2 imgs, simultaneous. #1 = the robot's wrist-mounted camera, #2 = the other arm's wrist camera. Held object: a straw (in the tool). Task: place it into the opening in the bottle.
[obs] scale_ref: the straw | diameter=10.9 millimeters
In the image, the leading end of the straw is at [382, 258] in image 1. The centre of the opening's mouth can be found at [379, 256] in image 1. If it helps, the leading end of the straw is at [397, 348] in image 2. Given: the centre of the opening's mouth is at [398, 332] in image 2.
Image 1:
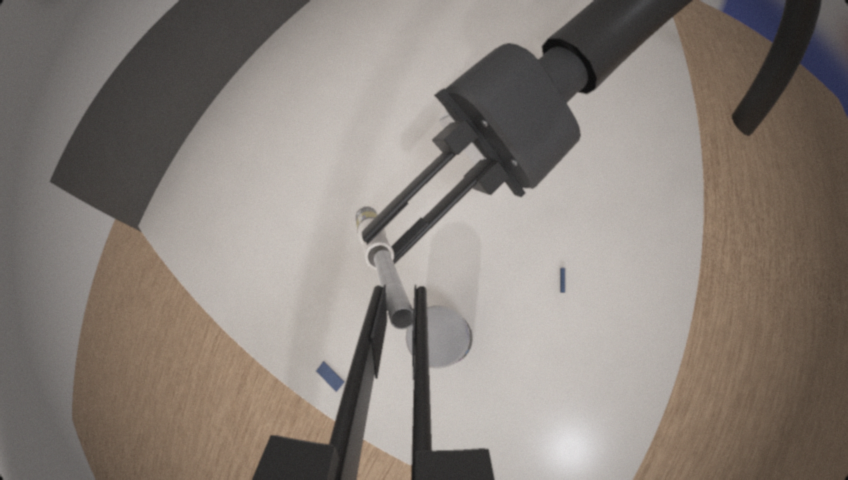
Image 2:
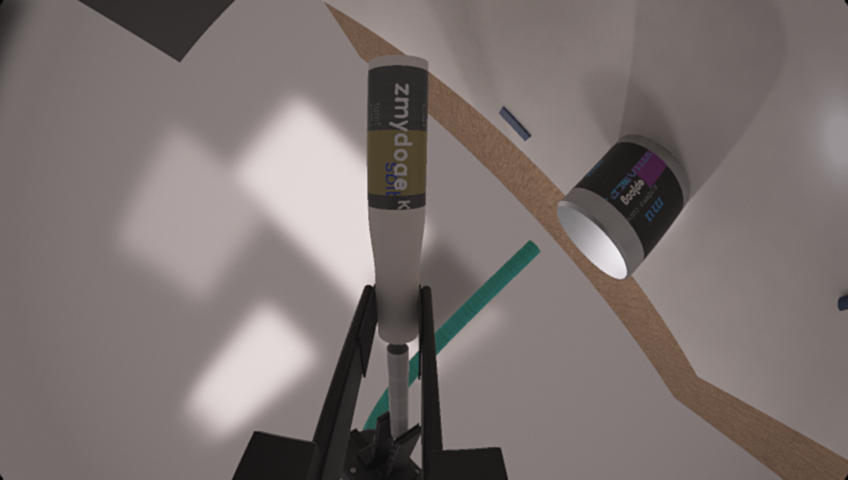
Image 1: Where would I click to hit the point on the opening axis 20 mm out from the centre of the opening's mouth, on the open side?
[383, 268]
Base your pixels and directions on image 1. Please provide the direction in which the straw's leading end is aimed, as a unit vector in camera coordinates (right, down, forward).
[-0.24, -0.29, 0.93]
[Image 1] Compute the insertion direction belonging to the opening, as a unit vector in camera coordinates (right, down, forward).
[-0.25, -0.29, 0.92]
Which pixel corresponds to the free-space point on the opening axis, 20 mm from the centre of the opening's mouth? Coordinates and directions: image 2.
[399, 364]
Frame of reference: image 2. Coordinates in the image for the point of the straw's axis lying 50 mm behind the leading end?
[399, 412]
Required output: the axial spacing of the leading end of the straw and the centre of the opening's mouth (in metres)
0.008 m
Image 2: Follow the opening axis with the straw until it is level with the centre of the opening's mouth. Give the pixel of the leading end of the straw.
[397, 335]
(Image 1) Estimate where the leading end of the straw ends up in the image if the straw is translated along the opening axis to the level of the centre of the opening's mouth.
[381, 254]
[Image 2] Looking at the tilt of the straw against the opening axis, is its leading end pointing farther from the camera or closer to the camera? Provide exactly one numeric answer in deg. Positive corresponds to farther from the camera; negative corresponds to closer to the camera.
0
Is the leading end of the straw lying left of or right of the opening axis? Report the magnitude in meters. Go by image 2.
left, 0.001 m
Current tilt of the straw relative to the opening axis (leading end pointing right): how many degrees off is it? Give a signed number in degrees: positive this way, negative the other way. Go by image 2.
+1
